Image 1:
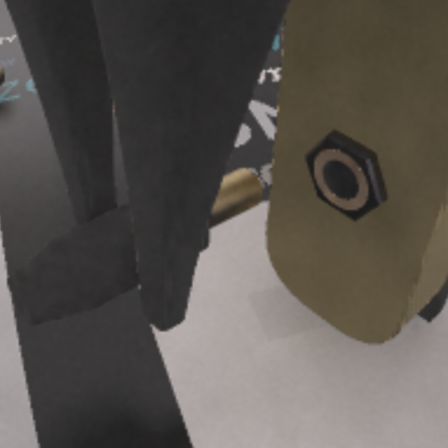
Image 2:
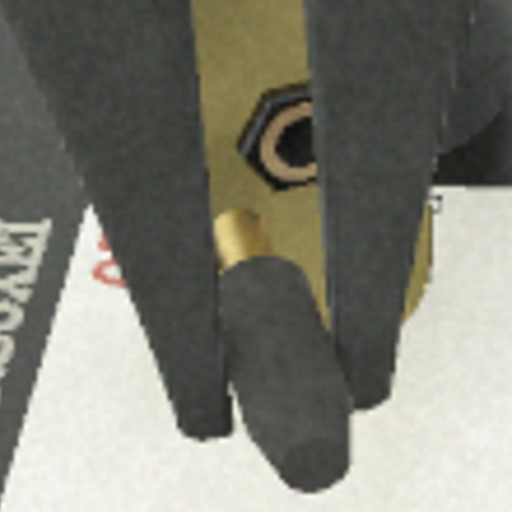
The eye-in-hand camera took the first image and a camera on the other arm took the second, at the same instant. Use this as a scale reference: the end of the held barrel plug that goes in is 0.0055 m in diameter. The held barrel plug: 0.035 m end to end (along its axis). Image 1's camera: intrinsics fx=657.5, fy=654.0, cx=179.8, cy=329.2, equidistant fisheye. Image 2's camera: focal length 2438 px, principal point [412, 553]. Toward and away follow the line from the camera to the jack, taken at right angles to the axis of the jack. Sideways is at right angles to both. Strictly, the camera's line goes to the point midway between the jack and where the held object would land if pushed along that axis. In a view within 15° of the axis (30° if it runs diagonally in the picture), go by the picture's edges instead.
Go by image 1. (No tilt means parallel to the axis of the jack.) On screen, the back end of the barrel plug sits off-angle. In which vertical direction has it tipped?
Up
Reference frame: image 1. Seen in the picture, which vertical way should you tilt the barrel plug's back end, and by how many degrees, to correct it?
Down, 7°
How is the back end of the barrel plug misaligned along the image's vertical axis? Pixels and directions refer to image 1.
Tilted up
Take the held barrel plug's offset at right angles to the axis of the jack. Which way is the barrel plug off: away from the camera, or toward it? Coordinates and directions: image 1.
away
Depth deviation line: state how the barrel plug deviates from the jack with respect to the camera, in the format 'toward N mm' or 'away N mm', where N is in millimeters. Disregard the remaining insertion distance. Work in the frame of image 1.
away 8 mm
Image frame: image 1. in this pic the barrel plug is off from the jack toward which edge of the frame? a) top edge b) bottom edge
a
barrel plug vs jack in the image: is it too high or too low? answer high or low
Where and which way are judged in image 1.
high
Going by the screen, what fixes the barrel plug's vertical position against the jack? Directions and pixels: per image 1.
Bring it lower
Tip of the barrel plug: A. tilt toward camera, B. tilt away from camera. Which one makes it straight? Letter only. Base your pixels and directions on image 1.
B
